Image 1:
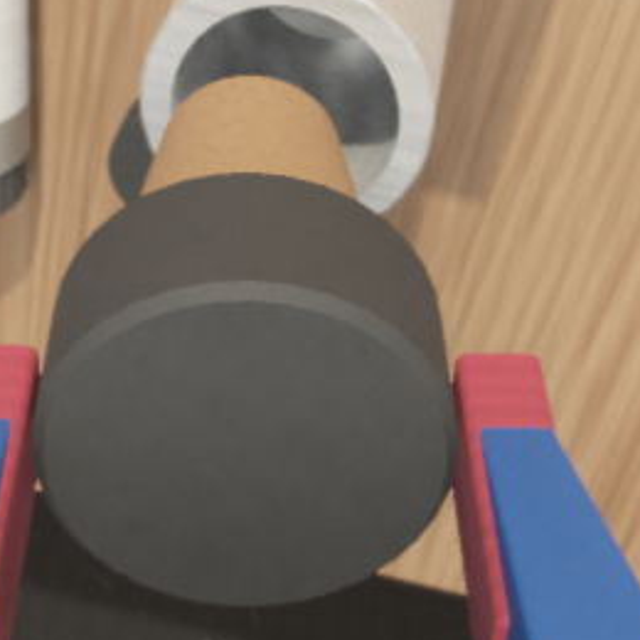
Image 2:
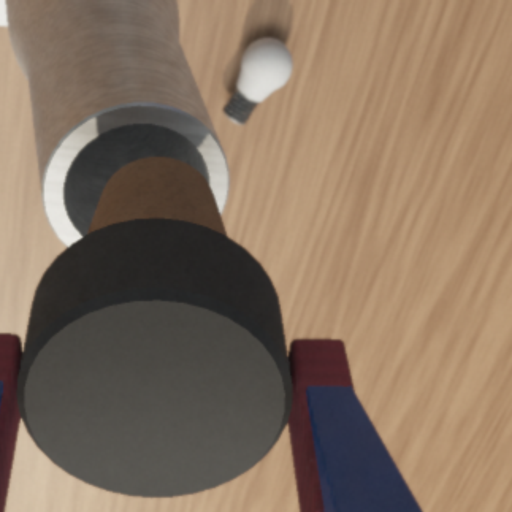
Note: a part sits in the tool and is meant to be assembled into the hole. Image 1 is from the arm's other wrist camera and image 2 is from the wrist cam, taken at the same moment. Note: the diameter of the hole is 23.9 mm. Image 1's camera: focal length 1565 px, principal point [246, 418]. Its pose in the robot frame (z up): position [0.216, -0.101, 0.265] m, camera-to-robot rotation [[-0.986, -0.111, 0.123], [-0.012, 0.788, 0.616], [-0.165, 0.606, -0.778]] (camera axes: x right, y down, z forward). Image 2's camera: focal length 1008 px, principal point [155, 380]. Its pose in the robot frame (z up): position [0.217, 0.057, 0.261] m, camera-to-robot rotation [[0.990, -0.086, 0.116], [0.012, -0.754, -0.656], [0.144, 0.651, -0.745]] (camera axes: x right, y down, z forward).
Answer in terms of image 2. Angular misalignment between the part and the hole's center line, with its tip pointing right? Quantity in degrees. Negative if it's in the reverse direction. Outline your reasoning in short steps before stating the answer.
Tip at [157, 209]
30 mm back along its center line: [155, 325]
If it were straight, that would be at [191, 328]
The difference has a component of 32.9 px left
At about 7.59 px/mm, that's 32.9 / 7.59 = 4.3 mm
Its back end leans asin(4.3 / 30) = 8° that way, so its tip points right
=> 8
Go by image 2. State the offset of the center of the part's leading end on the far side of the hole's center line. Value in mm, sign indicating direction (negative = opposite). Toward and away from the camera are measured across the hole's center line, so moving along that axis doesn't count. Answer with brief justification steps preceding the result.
Image 2: tip at [157, 209], hole at [136, 192]
Image 1: tip at [250, 158], hole at [284, 115]
Let g be the gap along the axis, d the offset away from image 2's camera, and s the offset to the right in image 2
s ≈ 2.5 mm
In image 2 it looks 3.4 mm out along the axis: 0.52 g + 0.85 d - 0.01 s = 3.4
In image 1 it looks 5.0 mm out along the axis: 0.47 g - 0.78 d + 0.41 s = 5.0
Solving: g = 7.5 mm, d = -0.6 mm
=> -0.6
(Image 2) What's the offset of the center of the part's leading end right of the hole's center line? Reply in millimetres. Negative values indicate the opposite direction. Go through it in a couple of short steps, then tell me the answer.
Tip at [157, 209], hole at [136, 192]
Gap along the axis ≈ 7.5 mm
Pushed straight in, it lands at [151, 185]
Its miss has a component of 15.4 px right
Scale that way ≈ 6.25 px/mm
Offset = 15.4 / 6.25 = 2.5 mm
=> 2.5
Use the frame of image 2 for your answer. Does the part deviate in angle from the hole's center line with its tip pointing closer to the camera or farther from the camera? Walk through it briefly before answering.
Tip at [157, 209]
30 mm back along its center line: [155, 325]
If it were straight, that would be at [191, 328]
The difference has a component of 10.8 px closer to the camera
At about 5.89 px/mm, that's 10.8 / 5.89 = 1.8 mm
Its back end leans asin(1.8 / 30) = 3° that way, so its tip points farther from the camera
=> Farther
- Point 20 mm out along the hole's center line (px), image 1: [252, 213]
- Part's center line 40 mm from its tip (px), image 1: [245, 412]
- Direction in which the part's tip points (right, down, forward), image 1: [0.01, -0.64, 0.77]
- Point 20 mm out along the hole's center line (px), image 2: [154, 262]
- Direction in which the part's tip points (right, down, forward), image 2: [0.01, -0.64, 0.77]
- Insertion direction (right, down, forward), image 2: [-0.14, -0.65, 0.75]
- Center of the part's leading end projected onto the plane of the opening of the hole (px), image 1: [262, 123]
